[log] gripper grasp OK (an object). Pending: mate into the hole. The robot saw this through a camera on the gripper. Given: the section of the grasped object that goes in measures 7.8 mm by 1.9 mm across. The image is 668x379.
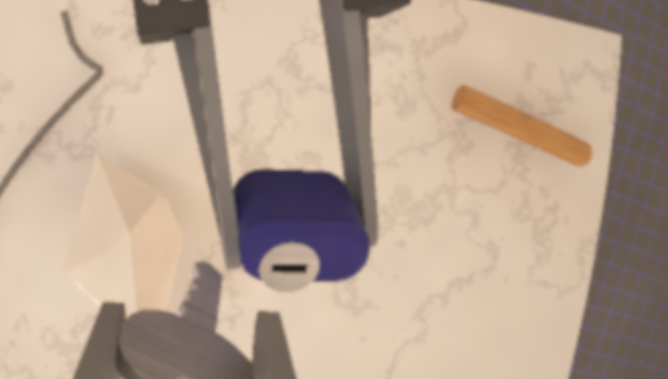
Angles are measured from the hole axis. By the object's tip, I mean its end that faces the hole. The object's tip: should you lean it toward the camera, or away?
toward

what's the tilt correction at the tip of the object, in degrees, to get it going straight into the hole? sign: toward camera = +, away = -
+10°

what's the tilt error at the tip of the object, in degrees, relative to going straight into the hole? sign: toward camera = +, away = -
-10°

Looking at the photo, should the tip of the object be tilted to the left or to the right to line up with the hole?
To the left.

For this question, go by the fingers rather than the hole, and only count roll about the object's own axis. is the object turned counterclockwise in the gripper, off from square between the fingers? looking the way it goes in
no

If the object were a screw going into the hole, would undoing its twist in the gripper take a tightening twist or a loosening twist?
It would take a loosening twist of 23 degrees.

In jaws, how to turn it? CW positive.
-23°

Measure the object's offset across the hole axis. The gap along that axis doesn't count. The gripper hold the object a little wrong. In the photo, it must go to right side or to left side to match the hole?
Right side

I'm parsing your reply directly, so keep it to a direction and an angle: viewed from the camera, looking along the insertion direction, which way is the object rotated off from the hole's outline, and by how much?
clockwise 22°

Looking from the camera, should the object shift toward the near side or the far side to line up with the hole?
Far side

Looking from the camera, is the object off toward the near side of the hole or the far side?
Near side

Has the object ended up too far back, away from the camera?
No
